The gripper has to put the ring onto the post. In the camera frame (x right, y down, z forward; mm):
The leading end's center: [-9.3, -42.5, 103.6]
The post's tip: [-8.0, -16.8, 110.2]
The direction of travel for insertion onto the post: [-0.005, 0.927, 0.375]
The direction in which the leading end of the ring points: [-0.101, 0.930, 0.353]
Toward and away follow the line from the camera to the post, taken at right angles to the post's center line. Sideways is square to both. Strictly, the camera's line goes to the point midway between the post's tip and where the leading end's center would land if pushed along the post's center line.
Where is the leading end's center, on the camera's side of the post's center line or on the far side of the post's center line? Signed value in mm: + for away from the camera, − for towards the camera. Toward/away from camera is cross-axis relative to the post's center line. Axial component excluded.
3.6
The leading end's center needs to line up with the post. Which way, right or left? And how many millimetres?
1.2 mm right
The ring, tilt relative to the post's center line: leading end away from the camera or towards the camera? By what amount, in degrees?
1 deg towards
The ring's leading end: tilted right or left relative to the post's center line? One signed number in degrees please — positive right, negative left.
-6
